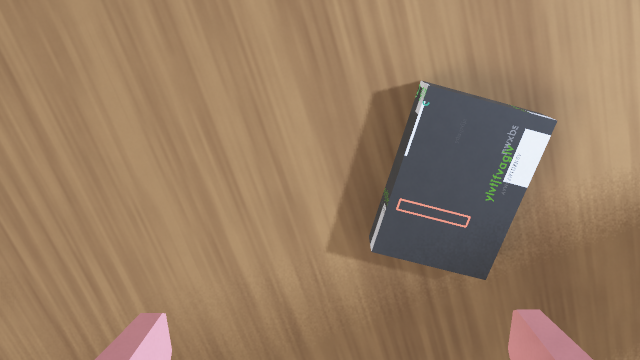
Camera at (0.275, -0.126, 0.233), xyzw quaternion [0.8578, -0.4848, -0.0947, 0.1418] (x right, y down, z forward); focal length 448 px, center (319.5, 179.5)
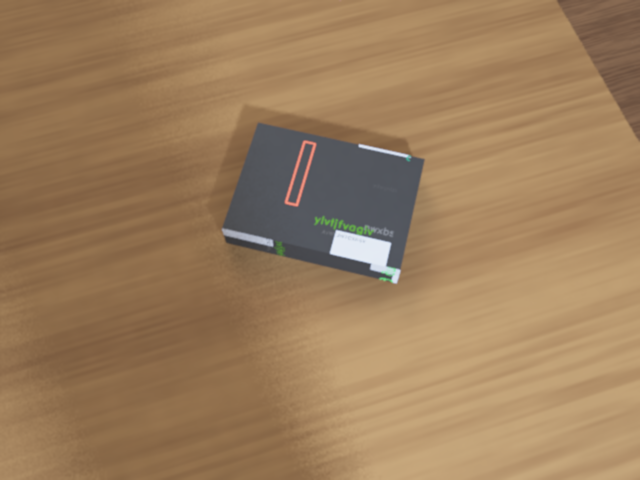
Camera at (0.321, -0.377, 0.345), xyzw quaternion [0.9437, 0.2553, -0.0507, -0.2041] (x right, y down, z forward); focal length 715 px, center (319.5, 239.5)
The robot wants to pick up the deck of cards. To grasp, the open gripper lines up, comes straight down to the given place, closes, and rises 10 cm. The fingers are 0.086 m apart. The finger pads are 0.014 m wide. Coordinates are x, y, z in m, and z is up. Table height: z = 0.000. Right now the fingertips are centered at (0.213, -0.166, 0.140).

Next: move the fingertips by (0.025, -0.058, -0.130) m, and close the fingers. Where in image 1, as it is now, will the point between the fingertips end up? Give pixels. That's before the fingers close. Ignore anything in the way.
(452, 185)

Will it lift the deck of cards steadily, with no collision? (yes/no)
yes

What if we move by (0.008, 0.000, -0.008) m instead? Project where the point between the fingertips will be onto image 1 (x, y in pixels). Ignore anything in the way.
(353, 288)

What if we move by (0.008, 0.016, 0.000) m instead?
(298, 278)

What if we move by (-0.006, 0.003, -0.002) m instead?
(315, 336)

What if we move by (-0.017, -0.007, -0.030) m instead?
(326, 317)
